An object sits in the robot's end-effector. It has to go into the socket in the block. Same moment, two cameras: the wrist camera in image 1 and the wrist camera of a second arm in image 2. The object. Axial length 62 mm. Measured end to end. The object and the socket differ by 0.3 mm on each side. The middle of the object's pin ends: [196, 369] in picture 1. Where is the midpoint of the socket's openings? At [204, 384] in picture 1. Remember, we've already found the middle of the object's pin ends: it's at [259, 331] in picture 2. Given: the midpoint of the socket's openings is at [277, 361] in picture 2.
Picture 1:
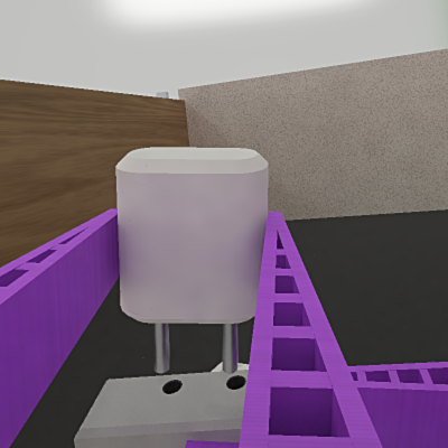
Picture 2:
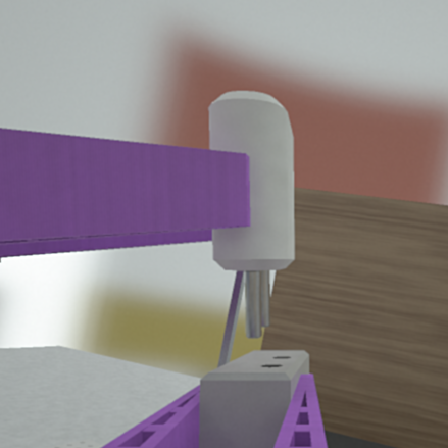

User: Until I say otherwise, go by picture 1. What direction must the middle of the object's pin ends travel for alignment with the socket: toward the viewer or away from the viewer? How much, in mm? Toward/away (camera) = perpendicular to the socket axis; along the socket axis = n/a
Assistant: 5.1 mm away

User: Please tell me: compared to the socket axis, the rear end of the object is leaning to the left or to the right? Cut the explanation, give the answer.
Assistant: Right

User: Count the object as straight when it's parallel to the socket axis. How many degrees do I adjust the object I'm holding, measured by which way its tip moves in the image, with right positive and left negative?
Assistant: 6°

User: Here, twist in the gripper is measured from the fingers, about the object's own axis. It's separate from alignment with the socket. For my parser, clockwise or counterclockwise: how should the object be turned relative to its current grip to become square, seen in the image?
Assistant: clockwise

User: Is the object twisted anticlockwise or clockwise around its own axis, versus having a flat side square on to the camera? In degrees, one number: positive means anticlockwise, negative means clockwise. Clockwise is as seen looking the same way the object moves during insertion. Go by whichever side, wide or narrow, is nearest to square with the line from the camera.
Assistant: -9

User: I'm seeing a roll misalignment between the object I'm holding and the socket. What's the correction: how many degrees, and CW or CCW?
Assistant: 3° CW

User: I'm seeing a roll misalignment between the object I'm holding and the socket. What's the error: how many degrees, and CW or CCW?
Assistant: 3° CCW

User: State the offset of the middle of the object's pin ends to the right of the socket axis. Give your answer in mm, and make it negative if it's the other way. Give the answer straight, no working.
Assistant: -1.7

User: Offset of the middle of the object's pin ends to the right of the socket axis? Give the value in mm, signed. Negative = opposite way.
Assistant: -1.7

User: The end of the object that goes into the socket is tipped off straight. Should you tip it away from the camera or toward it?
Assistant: toward
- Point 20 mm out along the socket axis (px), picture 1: [195, 321]
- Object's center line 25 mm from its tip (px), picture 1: [195, 285]
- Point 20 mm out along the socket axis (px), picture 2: [277, 293]
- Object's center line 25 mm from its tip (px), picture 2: [257, 245]
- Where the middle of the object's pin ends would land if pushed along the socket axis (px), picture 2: [259, 361]
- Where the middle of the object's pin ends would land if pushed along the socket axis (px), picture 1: [200, 398]

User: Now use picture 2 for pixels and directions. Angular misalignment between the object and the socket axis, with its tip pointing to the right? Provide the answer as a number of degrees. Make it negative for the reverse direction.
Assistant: 1

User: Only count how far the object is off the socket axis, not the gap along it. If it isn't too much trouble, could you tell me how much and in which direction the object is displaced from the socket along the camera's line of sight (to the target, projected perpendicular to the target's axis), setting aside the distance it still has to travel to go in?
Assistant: 1.1 mm away from the camera

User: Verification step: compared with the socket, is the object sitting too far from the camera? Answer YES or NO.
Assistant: YES

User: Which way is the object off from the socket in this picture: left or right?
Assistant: left

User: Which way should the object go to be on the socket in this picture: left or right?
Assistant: right
